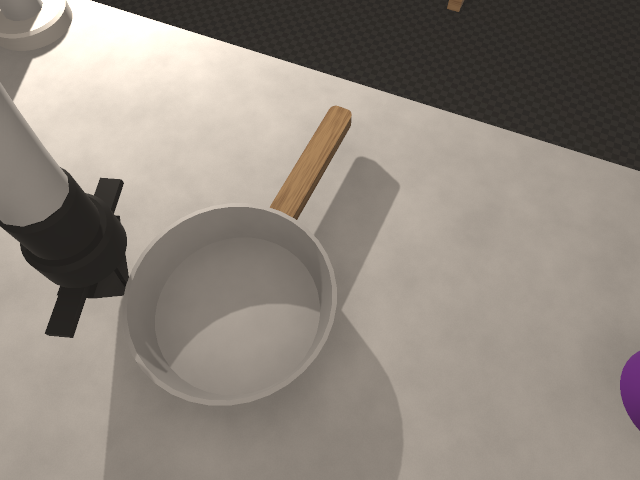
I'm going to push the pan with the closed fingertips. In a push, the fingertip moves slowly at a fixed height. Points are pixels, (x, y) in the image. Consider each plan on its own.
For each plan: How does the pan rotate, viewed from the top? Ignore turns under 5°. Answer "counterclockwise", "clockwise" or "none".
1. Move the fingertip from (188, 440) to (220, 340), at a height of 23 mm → none
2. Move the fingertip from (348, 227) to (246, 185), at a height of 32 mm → counterclockwise
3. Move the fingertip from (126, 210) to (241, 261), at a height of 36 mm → clockwise
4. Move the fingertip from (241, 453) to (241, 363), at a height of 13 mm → none
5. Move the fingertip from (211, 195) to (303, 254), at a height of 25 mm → clockwise
